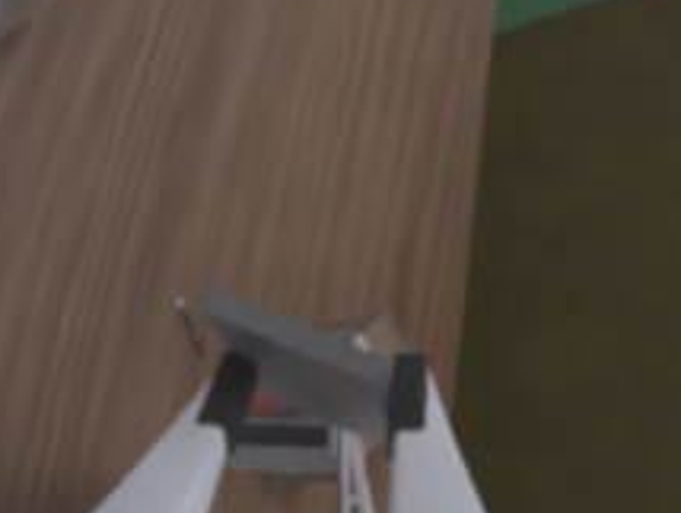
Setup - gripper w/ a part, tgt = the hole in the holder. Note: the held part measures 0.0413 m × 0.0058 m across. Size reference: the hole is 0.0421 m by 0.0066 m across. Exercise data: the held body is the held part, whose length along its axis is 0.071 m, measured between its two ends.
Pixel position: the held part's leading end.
(333, 414)
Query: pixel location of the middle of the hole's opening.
(256, 434)
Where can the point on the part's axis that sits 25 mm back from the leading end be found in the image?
(320, 391)
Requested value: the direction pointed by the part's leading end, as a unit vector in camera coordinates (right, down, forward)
[0.02, 0.46, 0.89]
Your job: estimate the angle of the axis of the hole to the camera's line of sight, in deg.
17
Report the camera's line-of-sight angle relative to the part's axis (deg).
16
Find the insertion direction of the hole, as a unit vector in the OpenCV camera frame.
[0.00, 0.45, 0.89]
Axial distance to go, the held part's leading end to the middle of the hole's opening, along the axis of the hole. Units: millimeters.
Hard to tell from this far: roughly 0 to 19 mm. A closer look would settle it.
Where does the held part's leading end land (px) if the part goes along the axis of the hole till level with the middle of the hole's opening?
(335, 418)
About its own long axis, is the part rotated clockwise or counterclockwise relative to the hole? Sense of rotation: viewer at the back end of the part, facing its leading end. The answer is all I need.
clockwise
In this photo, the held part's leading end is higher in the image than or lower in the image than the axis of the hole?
higher
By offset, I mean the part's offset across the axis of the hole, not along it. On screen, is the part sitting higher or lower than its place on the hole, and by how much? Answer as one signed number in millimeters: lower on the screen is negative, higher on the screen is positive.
+5.5 mm
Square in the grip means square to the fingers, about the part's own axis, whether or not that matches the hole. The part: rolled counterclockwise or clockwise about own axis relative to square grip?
clockwise
